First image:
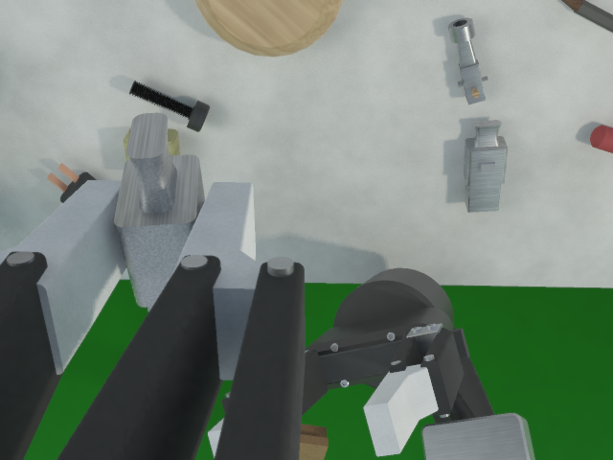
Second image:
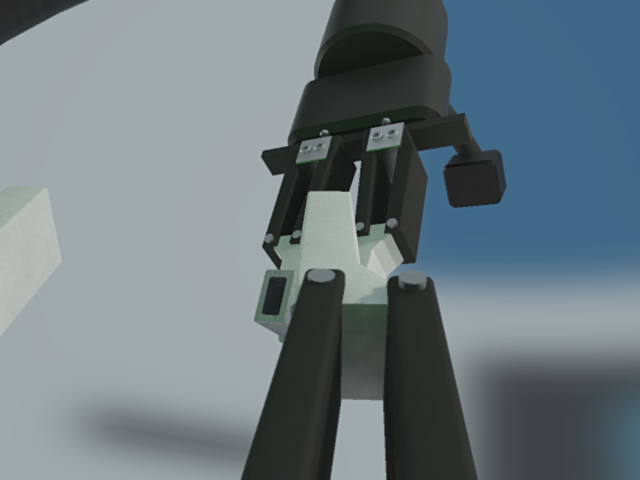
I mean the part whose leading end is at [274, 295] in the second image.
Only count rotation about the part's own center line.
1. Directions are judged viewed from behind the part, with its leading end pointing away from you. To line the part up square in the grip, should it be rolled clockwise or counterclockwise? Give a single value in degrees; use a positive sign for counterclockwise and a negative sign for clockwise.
-7.7
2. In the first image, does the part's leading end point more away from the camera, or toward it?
away
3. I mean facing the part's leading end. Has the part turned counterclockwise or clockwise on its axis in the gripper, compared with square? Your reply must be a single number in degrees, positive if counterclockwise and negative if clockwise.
-7.7
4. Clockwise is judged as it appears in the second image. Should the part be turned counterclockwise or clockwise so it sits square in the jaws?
counterclockwise
